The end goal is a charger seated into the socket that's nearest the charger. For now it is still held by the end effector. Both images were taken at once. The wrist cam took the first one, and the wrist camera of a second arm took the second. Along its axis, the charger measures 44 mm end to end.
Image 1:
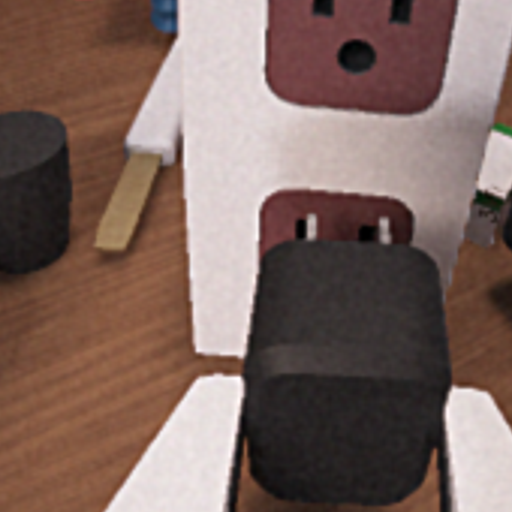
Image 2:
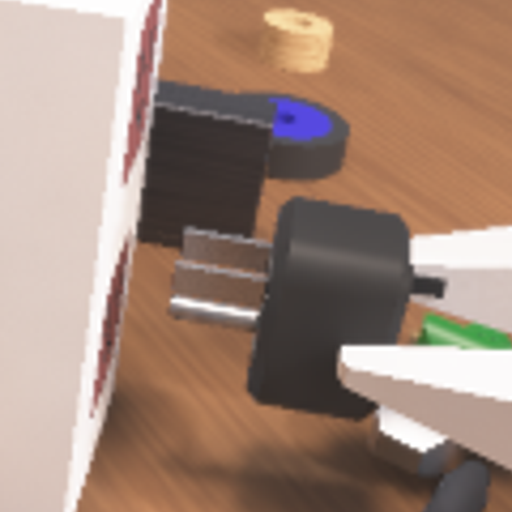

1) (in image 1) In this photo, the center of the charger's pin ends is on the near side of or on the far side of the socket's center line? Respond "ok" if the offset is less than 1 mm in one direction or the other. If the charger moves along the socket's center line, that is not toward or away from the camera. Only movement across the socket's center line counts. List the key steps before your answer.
Image 1: tip at [345, 250], socket at [332, 257]
Image 2: tip at [174, 281], socket at [111, 323]
Let g be the gap along the axis, d the offset away from image 1's camera, and s the offset to the right in image 1
s ≈ 2.5 mm
In image 1 it looks -1.3 mm out along the axis: 0.65 g + 0.76 d - 0.01 s = -1.3
In image 2 it looks 10.6 mm out along the axis: 1.0 g + 0.05 d + 0.07 s = 10.6
Solving: g = 11.0 mm, d = -11.1 mm
=> near side
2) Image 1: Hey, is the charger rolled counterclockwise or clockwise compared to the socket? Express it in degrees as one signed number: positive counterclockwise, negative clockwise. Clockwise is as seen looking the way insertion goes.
3
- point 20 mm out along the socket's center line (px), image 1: [329, 326]
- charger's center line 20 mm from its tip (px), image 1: [344, 328]
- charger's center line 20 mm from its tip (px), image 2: [274, 299]
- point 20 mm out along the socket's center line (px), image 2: [209, 341]
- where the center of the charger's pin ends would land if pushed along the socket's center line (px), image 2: [119, 271]
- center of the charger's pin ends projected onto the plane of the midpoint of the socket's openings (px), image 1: [346, 215]
